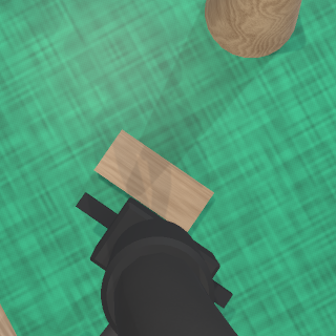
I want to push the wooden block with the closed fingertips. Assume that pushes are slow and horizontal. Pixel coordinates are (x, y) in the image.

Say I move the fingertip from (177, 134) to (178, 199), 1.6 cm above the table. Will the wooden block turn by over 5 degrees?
Yes

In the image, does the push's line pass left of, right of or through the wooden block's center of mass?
Right of it

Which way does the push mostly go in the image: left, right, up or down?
down
